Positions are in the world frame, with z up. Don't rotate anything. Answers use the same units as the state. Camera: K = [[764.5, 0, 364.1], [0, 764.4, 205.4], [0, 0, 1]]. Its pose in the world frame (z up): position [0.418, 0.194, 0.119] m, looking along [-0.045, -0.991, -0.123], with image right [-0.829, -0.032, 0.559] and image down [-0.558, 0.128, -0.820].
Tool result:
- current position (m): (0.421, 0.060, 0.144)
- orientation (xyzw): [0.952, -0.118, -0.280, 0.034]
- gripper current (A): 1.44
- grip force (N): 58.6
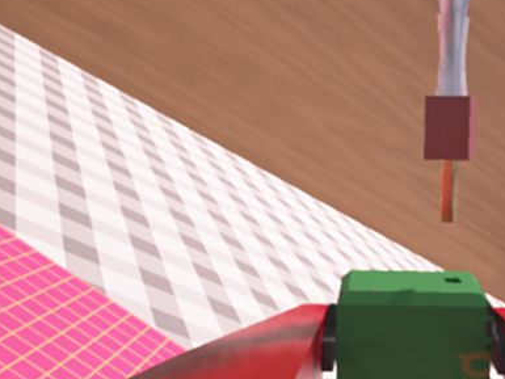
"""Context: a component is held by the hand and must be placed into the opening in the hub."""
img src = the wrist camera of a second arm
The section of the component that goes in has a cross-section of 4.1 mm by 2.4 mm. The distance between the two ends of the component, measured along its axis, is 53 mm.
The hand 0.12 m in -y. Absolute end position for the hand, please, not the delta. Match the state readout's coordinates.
(0.421, -0.060, 0.144)

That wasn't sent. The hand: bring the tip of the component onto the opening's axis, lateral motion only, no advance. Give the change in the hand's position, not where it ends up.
(-0.001, 0.000, 0.001)

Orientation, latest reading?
[0.952, -0.118, -0.280, 0.034]
